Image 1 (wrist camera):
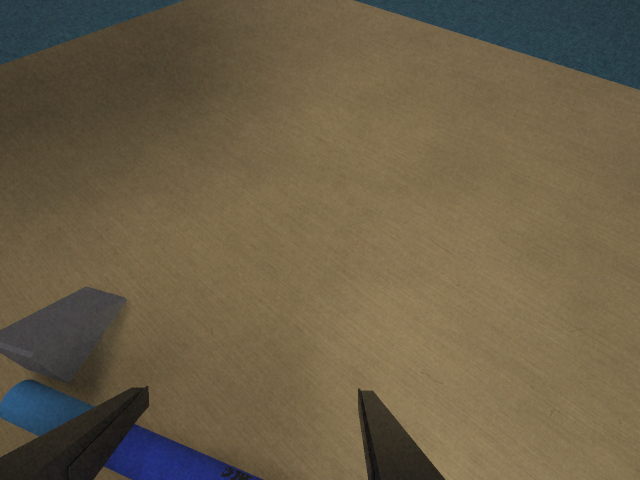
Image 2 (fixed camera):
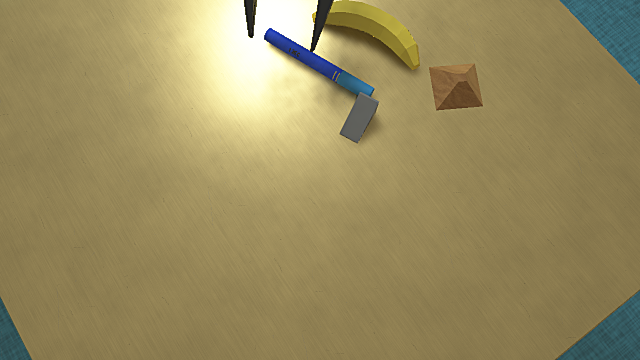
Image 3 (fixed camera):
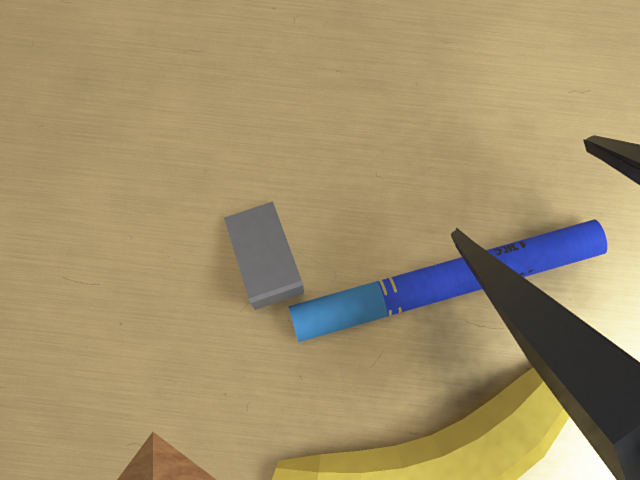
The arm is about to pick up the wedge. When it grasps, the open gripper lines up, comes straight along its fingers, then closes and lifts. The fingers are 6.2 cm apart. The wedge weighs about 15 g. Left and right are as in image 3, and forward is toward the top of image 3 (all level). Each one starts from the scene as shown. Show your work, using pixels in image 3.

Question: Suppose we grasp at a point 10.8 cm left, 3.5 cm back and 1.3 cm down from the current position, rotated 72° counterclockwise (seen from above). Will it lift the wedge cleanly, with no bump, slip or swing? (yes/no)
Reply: Open fingertips: (227, 208) and (270, 355)
Their height above the table: 3.9 cm
Way in: clear.
Between the pads: nothing. They close 1.2 cm to the side of it.
Answer: no

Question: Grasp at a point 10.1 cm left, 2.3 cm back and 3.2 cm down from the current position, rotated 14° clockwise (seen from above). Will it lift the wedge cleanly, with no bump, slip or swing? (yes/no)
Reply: Open fingertips: (200, 284) and (337, 232)
Their height above the table: 1.9 cm
Way in: clear.
The fingers overlap it by 1.4 cm from their tips.
Width at the pads: 2.2 cm
Once gripped, the pads press on it head-on.
Weight: about 15 g
Center of mass: (267, 264)
The pads can hold that.
Answer: yes

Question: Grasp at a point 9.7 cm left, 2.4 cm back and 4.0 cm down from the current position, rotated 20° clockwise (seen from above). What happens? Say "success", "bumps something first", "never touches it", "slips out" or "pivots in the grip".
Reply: Open fingertips: (209, 283) and (348, 247)
Their height above the table: 1.1 cm
Way in: clear.
The fingers overlap it by 2.2 cm from their tips.
Width at the pads: 2.4 cm
Once gripped, the pads press on it head-on.
Weight: about 15 g
Center of mass: (267, 264)
The pads can hold that.
Answer: success

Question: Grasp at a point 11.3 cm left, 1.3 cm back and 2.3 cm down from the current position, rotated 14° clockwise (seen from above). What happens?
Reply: Open fingertips: (168, 258) and (308, 206)
Their height above the table: 2.9 cm
Way in: clear.
Between the pads: nothing. They close 1.2 cm to the side of it.
Answer: The fingers miss it, and close on air.

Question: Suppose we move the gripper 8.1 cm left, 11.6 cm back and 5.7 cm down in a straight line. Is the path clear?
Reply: Path of the gripper's tip: (522, 189) to (316, 479)
Height above the table: 5.2 cm to -0.5 cm
After 9.8 cm, a finger hits the banana at (333, 472).
Answer: No

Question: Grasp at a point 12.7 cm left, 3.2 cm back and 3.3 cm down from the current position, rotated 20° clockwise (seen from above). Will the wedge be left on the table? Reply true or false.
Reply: Open fingertips: (135, 299) and (278, 262)
Their height above the table: 1.9 cm
Way in: a finger hits the wedge at (286, 290).
Answer: true
